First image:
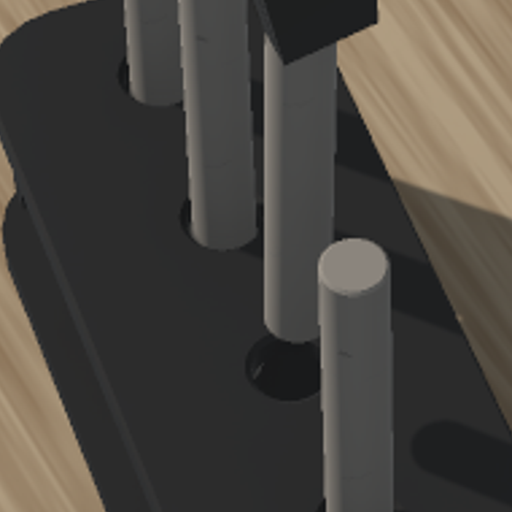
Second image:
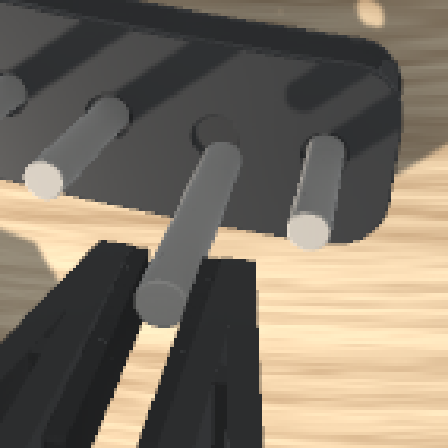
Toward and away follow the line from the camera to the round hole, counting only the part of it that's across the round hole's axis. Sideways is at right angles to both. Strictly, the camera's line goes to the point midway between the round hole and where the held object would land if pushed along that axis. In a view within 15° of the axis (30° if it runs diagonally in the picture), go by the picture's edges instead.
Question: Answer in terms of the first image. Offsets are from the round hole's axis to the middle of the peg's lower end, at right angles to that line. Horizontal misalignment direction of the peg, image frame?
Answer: right
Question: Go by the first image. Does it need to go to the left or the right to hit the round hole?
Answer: left
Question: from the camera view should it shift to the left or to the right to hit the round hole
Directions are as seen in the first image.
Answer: to the left
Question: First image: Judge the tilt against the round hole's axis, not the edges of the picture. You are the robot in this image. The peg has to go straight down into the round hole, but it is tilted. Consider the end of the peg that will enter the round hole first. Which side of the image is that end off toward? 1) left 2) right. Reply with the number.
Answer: 1
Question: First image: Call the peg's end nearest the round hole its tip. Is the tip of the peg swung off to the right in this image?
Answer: No.
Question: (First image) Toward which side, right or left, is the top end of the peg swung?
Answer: right
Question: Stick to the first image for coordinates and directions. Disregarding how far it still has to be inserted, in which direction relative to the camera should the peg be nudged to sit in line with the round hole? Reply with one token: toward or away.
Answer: away
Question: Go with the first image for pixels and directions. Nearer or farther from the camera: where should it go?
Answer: farther
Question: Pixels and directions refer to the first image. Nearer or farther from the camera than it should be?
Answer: nearer
